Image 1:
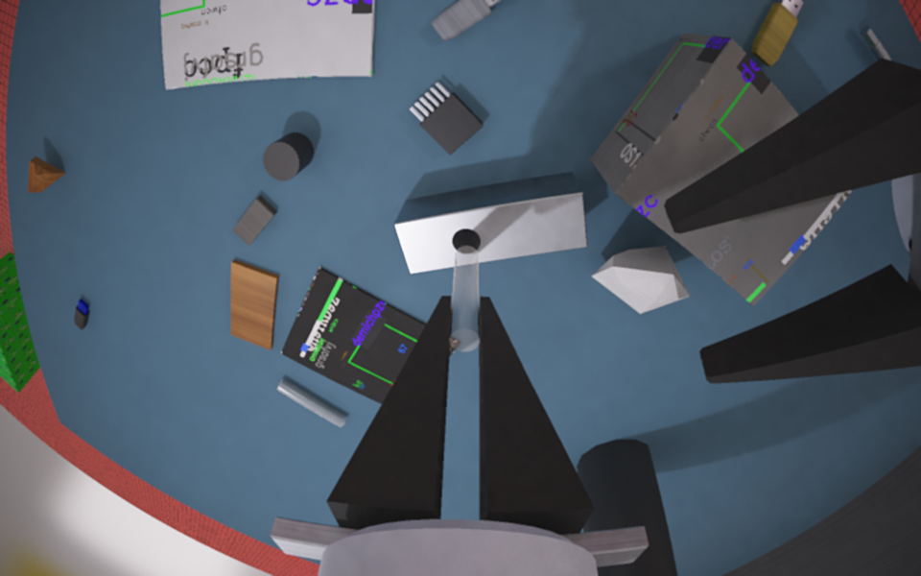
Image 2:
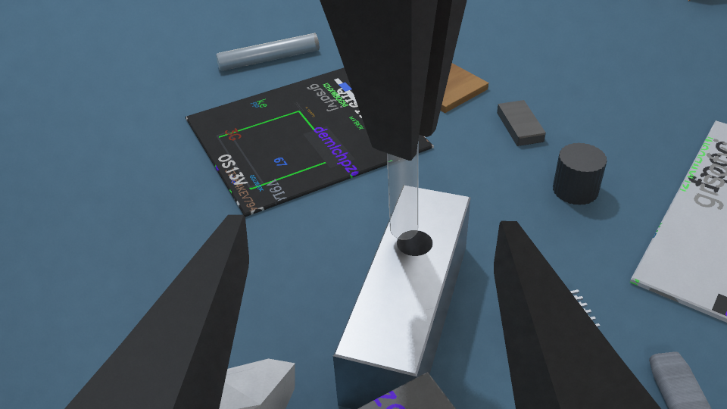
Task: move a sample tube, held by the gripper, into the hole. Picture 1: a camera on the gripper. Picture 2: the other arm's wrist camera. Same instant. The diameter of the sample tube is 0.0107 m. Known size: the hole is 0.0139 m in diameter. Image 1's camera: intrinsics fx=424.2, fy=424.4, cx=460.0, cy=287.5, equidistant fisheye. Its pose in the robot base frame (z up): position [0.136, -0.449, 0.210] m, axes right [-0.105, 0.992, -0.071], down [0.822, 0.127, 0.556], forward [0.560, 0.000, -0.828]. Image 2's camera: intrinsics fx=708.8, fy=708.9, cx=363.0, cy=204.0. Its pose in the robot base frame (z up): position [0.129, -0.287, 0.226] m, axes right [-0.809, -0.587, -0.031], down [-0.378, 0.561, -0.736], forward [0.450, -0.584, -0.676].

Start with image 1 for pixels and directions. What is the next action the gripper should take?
Tilt the sample tube's rear end 3° left, pivoting on its tip. Shift the sample tube 4.3 mm closer to the camera. Then guide it straight in.
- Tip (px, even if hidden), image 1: (466, 254)
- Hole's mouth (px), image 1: (466, 241)
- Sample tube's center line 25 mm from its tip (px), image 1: (465, 283)
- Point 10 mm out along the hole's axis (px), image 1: (464, 251)
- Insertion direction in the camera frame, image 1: [0.07, -0.56, 0.83]
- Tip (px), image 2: (404, 230)
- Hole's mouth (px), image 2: (414, 242)
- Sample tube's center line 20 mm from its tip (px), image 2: (403, 192)
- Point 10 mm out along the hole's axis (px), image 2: (415, 224)
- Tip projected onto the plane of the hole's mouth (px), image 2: (403, 239)
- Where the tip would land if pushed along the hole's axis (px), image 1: (467, 249)

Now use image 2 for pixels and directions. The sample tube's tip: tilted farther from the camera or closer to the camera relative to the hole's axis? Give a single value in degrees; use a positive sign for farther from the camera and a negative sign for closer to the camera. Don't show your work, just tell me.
3

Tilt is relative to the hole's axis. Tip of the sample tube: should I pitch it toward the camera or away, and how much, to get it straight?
Toward, 3°
